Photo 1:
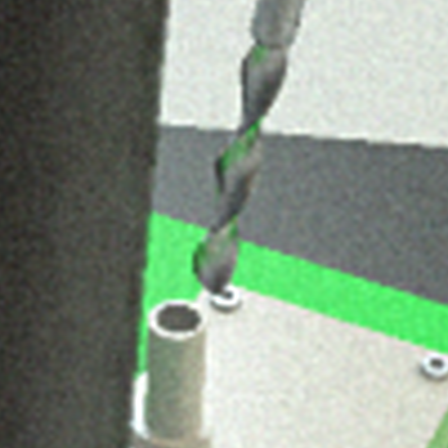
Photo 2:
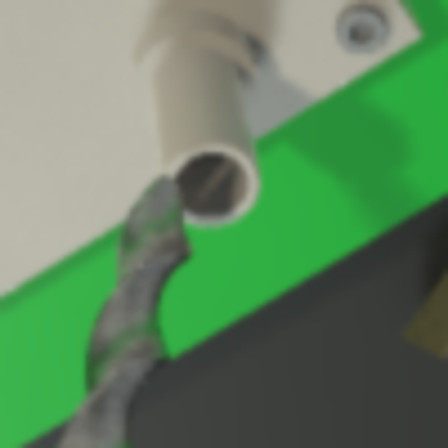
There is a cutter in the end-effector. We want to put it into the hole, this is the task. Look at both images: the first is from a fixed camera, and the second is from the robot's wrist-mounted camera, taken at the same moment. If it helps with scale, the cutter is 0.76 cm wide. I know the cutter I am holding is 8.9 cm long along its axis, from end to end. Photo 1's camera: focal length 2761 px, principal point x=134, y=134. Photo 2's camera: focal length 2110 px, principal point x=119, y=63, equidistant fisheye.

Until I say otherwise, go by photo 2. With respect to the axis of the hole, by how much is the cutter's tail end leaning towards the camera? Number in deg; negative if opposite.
+2
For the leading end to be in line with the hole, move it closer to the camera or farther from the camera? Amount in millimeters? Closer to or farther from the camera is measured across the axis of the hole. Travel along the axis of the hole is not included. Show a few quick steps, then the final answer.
Photo 2: leading end at x=167, y=207, hole at x=211, y=185
Photo 1: leading end at x=208, y=283, hole at x=177, y=318
Let g be the gap along the axis, d the offset away from photo 2's camera, and s the offset to the right in photo 2
s ≈ -4.9 mm
In photo 2 it looks 1.5 mm out along the axis: 0.49 g + 0.87 d + 0.02 s = 1.5
In photo 1 it looks 6.2 mm out along the axis: 0.76 g + 0.5 d - 0.42 s = 6.2
Solving: g = 6.7 mm, d = -2.0 mm
So: 2.0 mm farther
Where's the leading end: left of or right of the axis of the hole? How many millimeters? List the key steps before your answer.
Leading end at x=167, y=207, hole at x=211, y=185
Gap along the axis ≈ 6.7 mm
Pushed straight in, it lands at x=163, y=175
Its miss has a component of 46.4 px left
Scale that way ≈ 9.54 px/mm
Offset = 46.4 / 9.54 = 4.9 mm
So: 4.9 mm left
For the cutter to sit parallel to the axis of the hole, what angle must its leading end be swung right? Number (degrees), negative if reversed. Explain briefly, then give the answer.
Leading end at x=167, y=207
30 mm back along its center line: x=124, y=366
If it were straight, that would be at x=186, y=371
The difference has a component of 60.8 px left
At about 11.18 px/mm, that's 60.8 / 11.18 = 5.4 mm
Its tail end leans asin(5.4 / 30) = 10° that way, so its leading end points right
So: -10
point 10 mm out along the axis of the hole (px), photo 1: x=180, y=273
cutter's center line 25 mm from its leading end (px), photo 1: x=239, y=161
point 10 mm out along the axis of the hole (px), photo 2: x=219, y=233
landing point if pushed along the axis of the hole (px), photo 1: x=207, y=313
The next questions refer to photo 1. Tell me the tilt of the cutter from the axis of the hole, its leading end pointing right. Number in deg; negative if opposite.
-9
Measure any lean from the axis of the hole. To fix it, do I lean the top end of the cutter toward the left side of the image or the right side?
Left side
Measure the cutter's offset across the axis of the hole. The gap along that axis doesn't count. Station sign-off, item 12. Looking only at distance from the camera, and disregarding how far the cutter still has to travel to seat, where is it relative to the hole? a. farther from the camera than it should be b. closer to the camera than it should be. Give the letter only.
a
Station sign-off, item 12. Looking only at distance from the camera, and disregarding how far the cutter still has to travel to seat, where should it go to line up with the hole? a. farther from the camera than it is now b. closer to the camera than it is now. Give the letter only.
b
